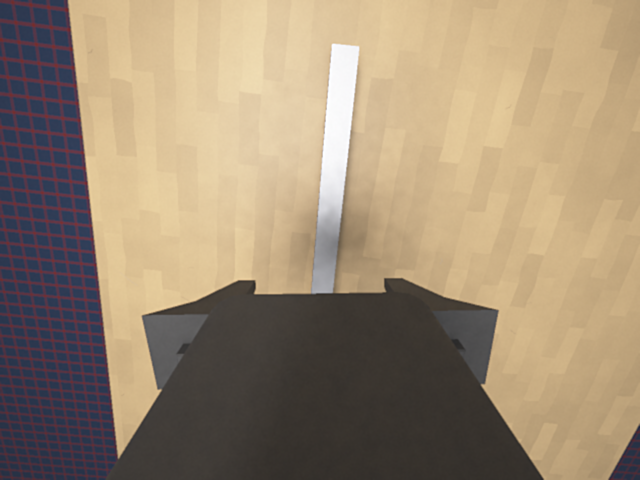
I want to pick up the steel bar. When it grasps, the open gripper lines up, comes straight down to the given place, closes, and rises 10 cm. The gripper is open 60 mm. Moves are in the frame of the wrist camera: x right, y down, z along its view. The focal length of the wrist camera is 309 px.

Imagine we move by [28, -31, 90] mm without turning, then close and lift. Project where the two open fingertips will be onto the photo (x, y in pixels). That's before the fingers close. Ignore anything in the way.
[317, 226] and [396, 225]

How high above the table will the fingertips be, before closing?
10 mm

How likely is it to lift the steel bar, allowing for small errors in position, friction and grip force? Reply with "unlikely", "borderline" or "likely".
borderline

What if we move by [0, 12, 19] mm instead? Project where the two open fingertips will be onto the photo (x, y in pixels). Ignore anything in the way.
[263, 301] and [376, 299]

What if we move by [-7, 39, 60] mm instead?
[263, 329] and [353, 327]

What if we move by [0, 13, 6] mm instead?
[258, 309] and [381, 307]

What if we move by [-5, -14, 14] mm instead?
[252, 253] and [369, 251]

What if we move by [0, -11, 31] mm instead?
[266, 257] and [372, 255]

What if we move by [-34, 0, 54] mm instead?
[220, 271] and [313, 270]

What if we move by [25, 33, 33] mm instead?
[310, 333] and [415, 331]

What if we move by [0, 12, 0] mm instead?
[255, 309] and [384, 307]
